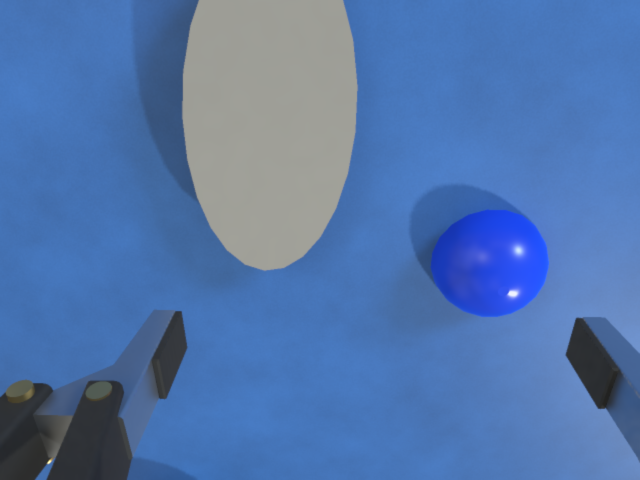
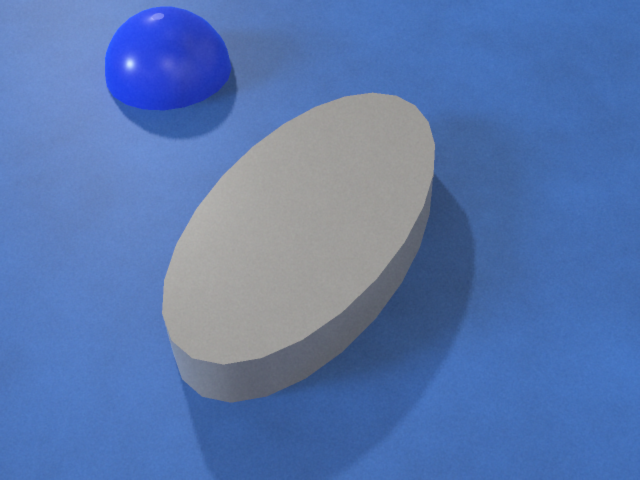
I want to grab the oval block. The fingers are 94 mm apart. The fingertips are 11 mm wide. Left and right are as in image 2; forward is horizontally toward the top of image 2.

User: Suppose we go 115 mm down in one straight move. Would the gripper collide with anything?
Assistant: Yes.
